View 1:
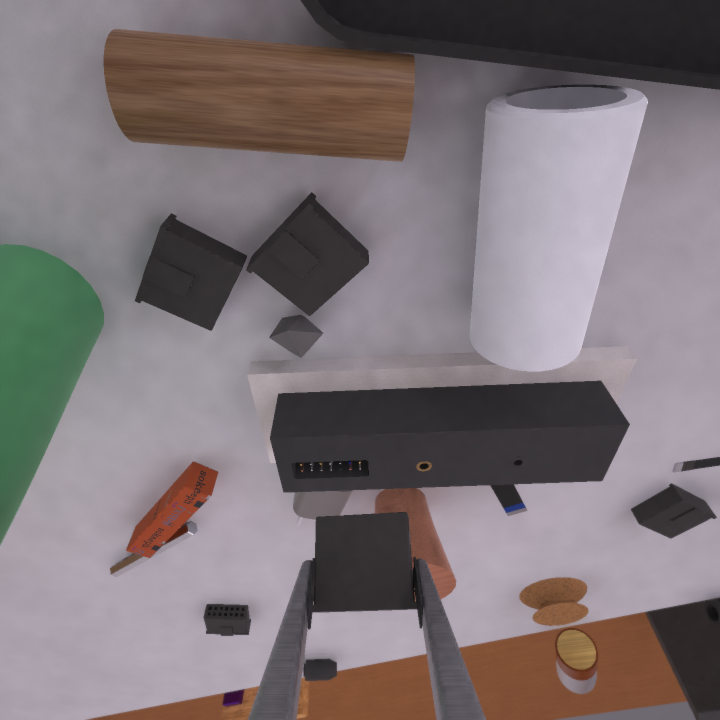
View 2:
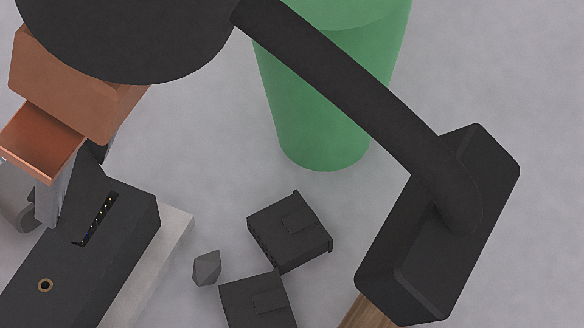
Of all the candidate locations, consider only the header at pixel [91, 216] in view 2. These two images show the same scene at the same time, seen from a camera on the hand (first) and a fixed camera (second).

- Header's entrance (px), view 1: (330, 469)
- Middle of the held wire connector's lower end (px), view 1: (362, 517)
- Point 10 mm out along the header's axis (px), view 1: (329, 489)
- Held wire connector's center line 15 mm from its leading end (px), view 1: (364, 562)
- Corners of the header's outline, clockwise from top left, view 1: (290, 462), (368, 460), (369, 476), (294, 479)
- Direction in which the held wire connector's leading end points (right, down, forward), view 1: [-0.03, -0.86, 0.50]
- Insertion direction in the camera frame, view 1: [-0.01, -0.63, 0.78]
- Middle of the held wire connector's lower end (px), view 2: (88, 212)
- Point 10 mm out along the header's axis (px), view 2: (88, 204)
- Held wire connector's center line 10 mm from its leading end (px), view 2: (77, 198)
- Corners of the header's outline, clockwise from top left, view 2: (99, 185), (120, 193), (83, 248), (62, 239)
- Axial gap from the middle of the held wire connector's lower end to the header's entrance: 30.6 mm
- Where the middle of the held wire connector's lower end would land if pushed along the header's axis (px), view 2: (98, 248)
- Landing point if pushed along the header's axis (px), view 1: (361, 450)
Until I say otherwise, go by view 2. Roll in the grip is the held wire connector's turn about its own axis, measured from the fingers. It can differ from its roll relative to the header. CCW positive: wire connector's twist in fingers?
+7°
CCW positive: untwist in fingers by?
-7°
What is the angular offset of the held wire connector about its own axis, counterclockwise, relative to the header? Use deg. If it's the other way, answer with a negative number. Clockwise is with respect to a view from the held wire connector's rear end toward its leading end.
6
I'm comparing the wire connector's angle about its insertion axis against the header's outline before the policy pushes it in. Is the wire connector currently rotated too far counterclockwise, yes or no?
Yes.
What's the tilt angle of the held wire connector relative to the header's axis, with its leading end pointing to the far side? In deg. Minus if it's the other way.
-15
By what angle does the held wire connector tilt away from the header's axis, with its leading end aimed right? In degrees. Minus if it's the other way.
15
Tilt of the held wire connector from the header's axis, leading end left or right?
Right
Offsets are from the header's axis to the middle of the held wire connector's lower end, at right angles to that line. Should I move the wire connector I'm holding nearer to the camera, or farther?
I should move it farther.
